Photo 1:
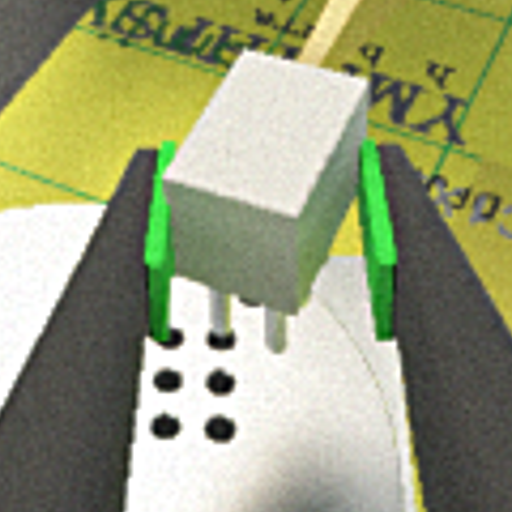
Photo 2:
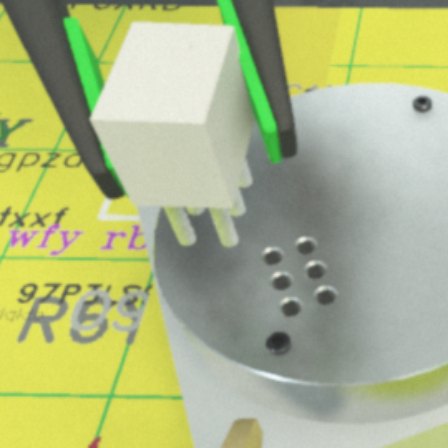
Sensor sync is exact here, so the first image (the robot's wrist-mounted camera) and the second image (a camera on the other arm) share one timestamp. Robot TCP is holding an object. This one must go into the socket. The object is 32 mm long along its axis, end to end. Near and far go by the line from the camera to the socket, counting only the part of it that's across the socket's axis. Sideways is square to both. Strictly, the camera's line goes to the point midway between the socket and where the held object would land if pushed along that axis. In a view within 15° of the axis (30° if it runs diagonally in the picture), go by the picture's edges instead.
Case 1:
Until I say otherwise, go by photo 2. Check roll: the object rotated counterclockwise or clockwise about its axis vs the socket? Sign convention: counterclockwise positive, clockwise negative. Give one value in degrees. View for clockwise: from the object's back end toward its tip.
-23
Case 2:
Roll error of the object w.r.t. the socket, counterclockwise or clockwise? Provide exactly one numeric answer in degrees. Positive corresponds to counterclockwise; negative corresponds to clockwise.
-23
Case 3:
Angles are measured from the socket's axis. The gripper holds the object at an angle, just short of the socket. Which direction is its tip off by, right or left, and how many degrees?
Left, 3 degrees
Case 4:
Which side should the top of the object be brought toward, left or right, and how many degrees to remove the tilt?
Left, 3°
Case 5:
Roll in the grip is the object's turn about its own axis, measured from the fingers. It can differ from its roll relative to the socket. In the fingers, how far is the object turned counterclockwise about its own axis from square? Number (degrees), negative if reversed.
-23
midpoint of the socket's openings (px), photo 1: (194, 381)
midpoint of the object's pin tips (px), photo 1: (271, 291)
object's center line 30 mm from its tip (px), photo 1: (268, 136)
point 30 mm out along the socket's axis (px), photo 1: (193, 254)
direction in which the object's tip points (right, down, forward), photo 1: [0.08, 0.74, 0.67]
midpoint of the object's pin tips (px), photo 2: (216, 209)
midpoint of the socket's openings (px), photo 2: (298, 275)
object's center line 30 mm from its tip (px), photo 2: (169, 77)
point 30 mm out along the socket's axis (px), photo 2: (264, 177)
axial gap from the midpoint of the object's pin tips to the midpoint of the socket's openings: 24.2 mm
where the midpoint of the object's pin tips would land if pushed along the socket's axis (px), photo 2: (250, 285)
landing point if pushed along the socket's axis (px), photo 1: (265, 391)
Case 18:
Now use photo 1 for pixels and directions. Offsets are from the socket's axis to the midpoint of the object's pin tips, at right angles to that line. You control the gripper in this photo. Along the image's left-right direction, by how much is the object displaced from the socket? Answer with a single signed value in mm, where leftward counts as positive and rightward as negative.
-10.8 mm
